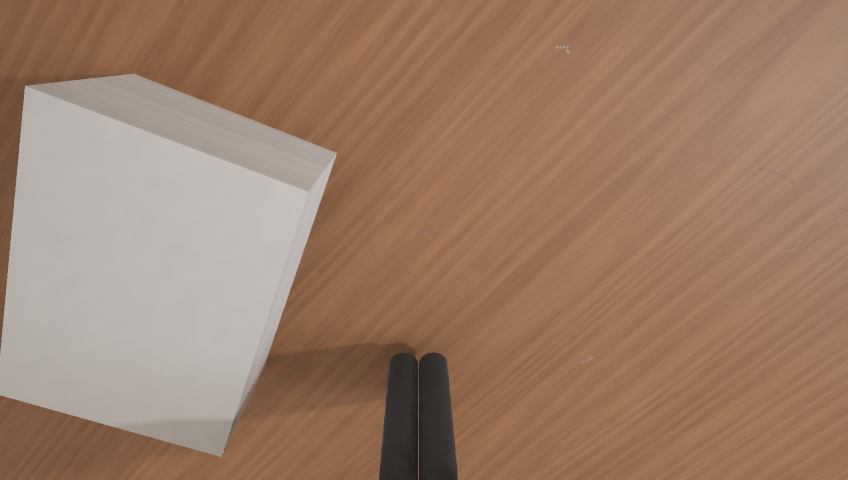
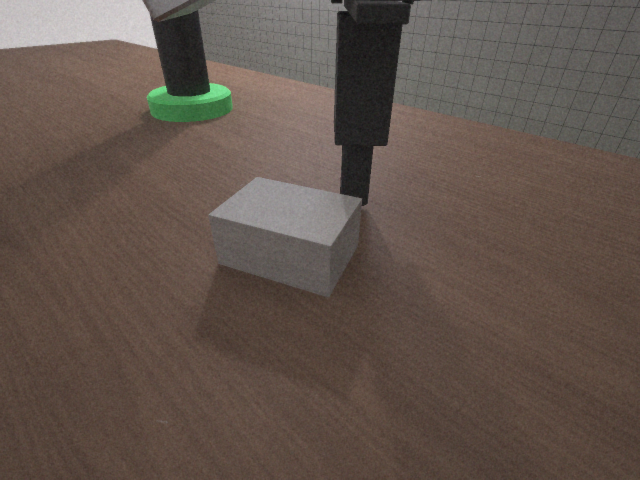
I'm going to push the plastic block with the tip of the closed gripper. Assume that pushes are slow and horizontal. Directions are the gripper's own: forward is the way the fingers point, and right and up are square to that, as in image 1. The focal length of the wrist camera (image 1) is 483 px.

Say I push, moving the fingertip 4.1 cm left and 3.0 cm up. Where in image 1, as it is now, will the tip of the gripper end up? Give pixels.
(244, 275)

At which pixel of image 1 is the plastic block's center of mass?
(177, 265)

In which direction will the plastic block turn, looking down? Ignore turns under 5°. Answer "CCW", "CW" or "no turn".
no turn
